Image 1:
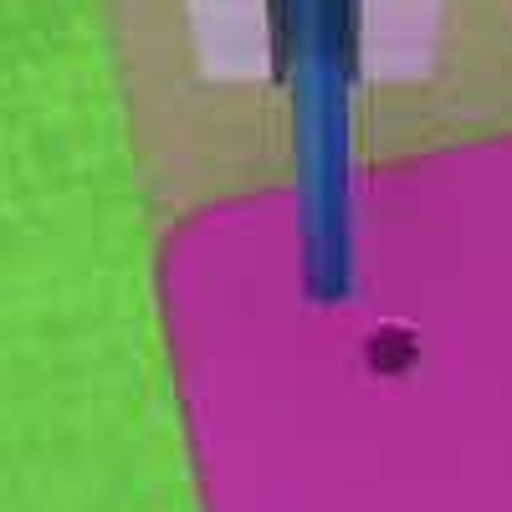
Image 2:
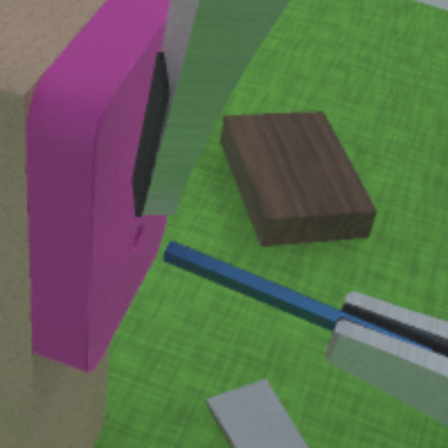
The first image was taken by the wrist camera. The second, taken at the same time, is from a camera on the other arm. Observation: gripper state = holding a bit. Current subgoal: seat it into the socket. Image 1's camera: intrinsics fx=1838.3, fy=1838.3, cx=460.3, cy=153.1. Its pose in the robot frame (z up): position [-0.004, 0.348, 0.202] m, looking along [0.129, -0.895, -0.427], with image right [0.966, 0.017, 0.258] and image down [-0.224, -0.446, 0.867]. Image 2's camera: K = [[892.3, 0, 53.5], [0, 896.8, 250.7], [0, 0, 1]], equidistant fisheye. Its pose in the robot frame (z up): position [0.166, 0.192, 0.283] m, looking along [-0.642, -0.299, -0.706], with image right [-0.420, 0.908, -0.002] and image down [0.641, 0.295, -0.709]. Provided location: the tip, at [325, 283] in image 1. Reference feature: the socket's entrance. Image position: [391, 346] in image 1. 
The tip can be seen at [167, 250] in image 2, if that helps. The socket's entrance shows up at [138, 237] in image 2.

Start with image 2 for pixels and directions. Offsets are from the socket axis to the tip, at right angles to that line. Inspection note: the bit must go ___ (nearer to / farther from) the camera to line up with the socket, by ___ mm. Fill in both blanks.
Nearer to, 9.4 mm

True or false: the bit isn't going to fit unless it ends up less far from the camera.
True
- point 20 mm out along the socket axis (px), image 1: [388, 281]
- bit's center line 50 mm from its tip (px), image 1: [316, 39]
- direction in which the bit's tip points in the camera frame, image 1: [-0.05, 0.51, 0.86]
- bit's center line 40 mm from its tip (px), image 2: [309, 309]
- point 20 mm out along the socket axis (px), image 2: [213, 261]
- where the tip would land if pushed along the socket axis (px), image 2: [144, 243]
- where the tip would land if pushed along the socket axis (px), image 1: [328, 303]

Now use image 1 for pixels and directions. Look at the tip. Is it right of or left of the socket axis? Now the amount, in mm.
left, 7.1 mm
